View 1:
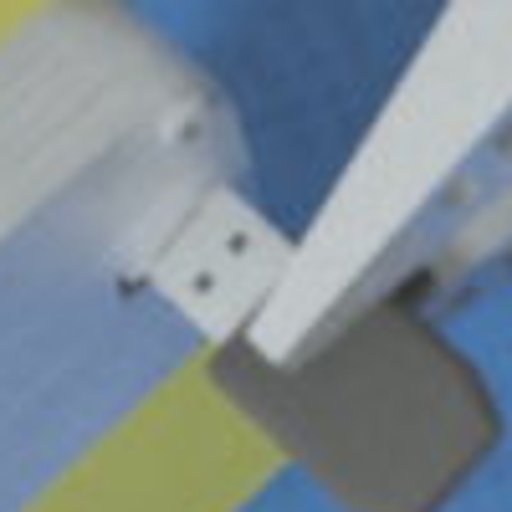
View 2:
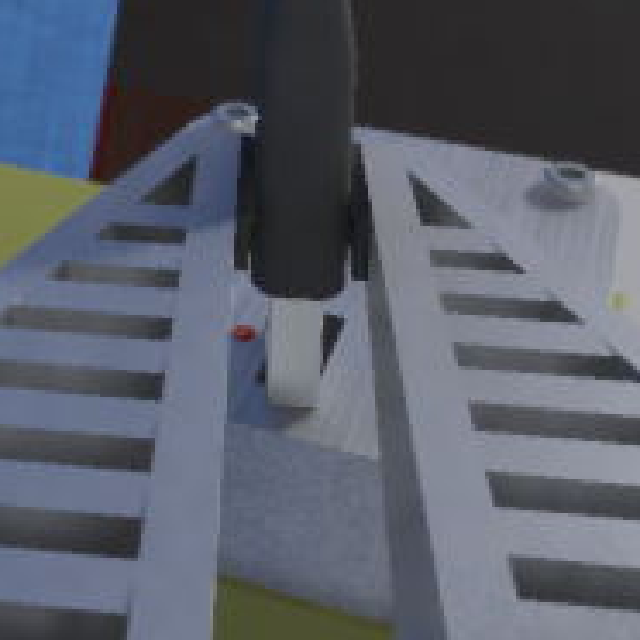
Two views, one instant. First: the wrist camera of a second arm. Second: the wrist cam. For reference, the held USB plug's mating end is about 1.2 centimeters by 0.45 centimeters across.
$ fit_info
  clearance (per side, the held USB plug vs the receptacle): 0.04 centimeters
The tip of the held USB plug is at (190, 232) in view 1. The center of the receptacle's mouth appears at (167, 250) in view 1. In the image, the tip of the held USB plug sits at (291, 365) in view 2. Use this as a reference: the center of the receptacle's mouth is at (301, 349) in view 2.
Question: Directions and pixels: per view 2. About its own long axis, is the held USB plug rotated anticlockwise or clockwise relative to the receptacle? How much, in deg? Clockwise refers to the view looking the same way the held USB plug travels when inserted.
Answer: Anticlockwise, 16°
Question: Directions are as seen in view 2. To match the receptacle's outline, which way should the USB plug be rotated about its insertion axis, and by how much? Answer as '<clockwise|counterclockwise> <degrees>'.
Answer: clockwise 16
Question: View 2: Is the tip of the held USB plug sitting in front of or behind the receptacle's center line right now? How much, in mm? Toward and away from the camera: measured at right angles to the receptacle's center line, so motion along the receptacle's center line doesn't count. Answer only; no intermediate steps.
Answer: In front, 2.8 mm
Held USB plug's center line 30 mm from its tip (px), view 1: (398, 424)
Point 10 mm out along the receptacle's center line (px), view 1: (235, 313)
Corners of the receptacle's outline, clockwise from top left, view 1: (115, 281), (209, 197), (217, 220), (125, 303)
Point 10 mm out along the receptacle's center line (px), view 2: (306, 248)
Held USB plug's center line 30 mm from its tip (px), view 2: (304, 47)
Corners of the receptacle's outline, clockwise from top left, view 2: (292, 305), (346, 317), (312, 397), (253, 382)
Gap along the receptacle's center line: 0.2 mm
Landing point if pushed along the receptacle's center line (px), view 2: (291, 367)
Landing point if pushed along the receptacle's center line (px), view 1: (189, 231)
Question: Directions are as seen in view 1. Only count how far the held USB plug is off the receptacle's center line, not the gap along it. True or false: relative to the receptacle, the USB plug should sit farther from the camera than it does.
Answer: False
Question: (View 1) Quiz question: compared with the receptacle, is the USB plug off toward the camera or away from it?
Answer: Away from it
